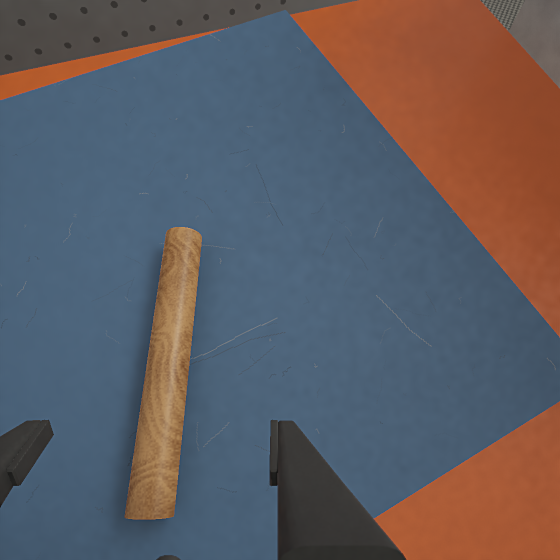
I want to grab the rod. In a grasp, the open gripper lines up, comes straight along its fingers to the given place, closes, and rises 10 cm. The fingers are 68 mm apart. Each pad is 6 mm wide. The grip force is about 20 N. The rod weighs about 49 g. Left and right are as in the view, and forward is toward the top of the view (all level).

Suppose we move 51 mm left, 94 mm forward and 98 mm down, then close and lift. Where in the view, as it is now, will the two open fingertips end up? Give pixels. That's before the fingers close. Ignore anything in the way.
(87, 281) and (194, 282)

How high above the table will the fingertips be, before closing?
23 mm

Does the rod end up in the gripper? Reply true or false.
false

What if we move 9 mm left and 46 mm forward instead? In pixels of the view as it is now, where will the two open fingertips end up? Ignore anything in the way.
(56, 291) and (246, 291)
